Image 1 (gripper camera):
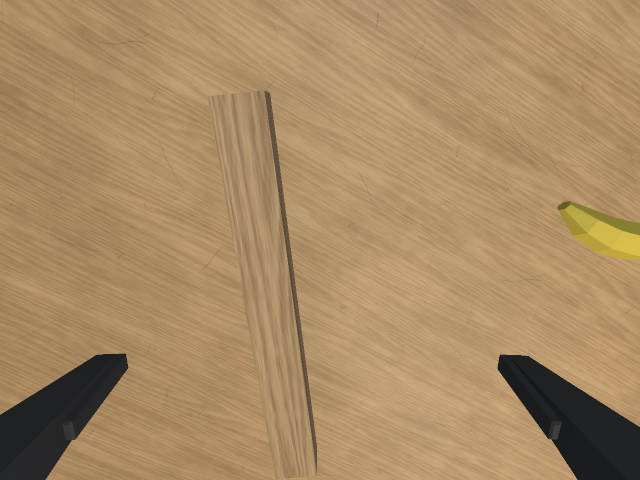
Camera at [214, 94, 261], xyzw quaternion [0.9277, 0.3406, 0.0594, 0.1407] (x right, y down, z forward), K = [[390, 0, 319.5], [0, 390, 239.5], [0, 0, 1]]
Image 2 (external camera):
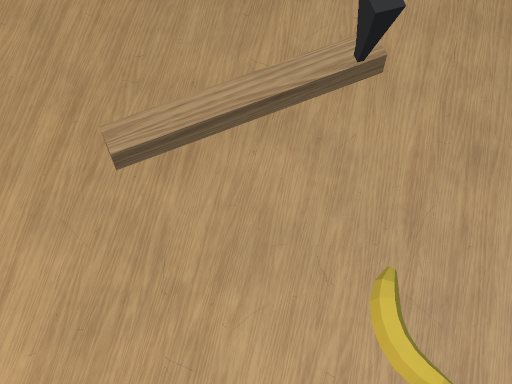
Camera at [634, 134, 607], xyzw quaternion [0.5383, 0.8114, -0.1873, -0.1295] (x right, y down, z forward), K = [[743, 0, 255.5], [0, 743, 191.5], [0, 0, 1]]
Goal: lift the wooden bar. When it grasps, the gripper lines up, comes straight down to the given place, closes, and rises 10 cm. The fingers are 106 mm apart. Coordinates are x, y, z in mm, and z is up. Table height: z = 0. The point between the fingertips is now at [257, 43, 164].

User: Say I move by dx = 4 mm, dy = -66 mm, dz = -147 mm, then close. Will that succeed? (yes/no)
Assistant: yes

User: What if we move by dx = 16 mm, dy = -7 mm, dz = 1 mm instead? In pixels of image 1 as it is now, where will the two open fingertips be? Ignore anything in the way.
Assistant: [159, 407] and [518, 407]

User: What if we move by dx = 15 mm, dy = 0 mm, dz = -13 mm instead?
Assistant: [185, 361] and [510, 362]

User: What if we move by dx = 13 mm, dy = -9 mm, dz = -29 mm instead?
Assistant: [181, 350] and [468, 351]

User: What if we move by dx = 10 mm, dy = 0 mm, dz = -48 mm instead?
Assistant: [202, 303] and [461, 305]

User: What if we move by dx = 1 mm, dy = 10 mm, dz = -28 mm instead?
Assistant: [183, 294] and [485, 296]

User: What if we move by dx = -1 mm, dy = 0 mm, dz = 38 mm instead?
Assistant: [33, 476] and [581, 474]

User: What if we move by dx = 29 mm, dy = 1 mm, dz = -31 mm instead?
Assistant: [233, 351] and [513, 352]

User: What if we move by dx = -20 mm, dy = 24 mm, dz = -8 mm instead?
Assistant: [126, 247] and [503, 250]
